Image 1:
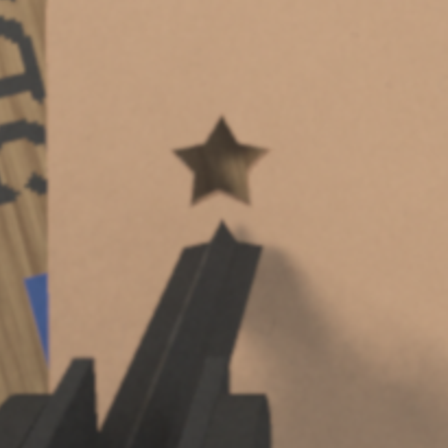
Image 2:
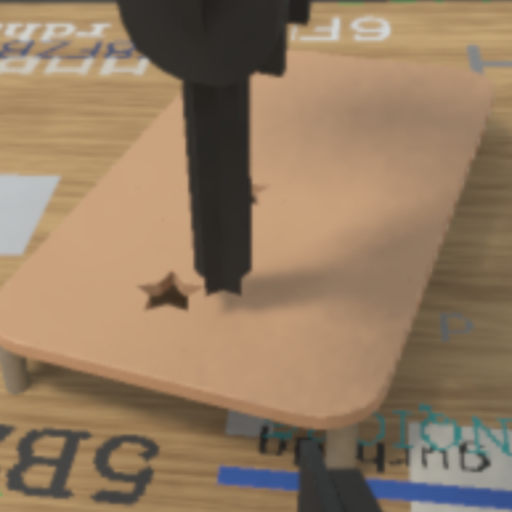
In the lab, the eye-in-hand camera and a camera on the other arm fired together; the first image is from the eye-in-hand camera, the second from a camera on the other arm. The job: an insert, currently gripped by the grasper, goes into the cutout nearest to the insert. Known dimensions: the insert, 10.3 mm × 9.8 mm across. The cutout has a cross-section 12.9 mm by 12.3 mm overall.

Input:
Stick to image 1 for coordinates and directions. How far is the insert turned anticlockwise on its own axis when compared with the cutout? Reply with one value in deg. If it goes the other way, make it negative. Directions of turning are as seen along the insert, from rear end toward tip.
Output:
3
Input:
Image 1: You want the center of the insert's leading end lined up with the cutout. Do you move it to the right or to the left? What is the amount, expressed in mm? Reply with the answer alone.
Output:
0 mm
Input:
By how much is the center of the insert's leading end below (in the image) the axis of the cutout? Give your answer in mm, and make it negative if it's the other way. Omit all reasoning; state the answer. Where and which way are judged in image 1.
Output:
11
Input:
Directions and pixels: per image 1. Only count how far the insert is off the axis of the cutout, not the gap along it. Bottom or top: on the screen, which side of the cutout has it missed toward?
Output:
bottom
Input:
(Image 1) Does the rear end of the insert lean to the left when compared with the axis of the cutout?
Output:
yes
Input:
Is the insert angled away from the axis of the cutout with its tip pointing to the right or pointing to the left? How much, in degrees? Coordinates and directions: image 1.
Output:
right, 12°
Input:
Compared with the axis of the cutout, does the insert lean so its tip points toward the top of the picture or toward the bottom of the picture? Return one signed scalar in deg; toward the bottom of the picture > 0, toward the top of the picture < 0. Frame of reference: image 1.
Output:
-5
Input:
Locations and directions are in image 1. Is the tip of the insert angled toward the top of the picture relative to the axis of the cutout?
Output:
yes
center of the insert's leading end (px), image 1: x=224, y=258
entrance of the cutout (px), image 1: x=221, y=166
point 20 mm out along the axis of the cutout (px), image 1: x=236, y=197
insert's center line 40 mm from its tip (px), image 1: x=175, y=393
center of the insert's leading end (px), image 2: x=223, y=277
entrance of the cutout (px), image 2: x=169, y=291
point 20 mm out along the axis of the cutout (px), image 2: x=162, y=200
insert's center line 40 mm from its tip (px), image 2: x=216, y=101
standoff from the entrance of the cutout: 6 mm
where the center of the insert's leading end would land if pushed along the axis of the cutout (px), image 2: x=224, y=303
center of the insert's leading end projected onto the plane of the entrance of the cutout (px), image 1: x=220, y=247
